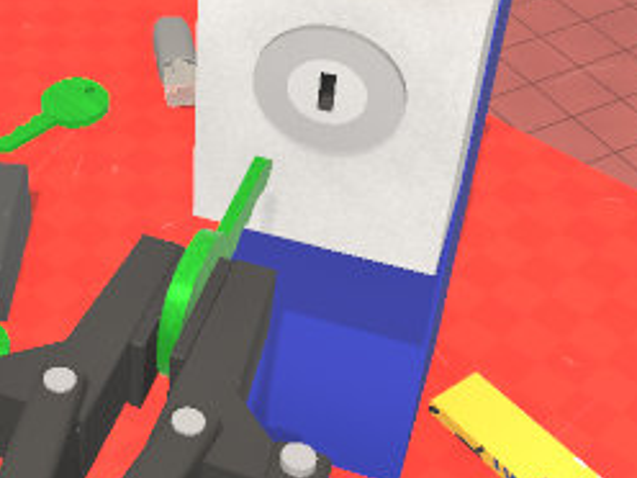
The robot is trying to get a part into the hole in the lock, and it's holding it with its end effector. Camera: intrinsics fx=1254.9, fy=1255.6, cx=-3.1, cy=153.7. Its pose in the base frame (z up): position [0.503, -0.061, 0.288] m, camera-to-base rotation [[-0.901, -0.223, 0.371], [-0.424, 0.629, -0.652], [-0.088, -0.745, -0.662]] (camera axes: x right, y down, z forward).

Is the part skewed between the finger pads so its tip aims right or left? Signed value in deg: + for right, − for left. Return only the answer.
2

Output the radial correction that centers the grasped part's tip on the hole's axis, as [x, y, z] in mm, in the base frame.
[-7.9, 0.0, 12.5]

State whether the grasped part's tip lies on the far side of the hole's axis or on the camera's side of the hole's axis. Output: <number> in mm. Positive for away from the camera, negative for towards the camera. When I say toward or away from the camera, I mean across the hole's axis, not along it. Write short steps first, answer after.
Tip at (265,163), hole at (326,92)
Gap along the axis ≈ 7.6 mm
Pushed straight in, it lands at (277,136)
Its miss has a component of 59.6 px away from the camera
Scale that way ≈ 4.26 px/mm
Offset = 59.6 / 4.26 = 14.0 mm
Answer: 14.0

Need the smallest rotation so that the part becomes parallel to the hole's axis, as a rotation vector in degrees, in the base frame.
[0, 0, 2]

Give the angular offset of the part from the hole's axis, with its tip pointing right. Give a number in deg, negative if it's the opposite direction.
2

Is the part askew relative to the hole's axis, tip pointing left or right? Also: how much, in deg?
Right, 2°

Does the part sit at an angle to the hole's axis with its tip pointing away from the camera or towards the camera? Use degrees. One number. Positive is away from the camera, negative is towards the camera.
0

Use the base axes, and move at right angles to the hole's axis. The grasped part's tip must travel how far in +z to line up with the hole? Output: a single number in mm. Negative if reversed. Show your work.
Move right ≈ 4.8 mm, along [-0.97, 0.00, -0.23]
Move away from the camera ≈ -14.0 mm, along [0.23, 0.00, -0.97]
z: 4.8 × -0.23 + -14.0 × -0.97 = 12.5 mm
Answer: 12.5

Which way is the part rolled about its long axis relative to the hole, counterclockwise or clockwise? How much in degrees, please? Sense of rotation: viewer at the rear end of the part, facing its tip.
Clockwise, 1°

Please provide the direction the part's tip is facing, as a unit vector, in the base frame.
[-0.04, -1.00, 0.00]

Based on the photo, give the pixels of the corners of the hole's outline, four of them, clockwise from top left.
(320,71), (336,75), (332,112), (317,109)

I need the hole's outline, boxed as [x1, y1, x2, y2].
[317, 71, 336, 112]

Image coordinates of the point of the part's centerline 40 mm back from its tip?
(185,321)

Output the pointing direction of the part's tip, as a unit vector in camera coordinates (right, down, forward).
[0.46, -0.62, 0.64]

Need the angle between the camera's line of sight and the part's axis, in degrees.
44°

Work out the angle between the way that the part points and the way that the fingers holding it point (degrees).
7°

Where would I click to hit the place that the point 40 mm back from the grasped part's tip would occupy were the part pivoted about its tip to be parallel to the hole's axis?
(193,324)
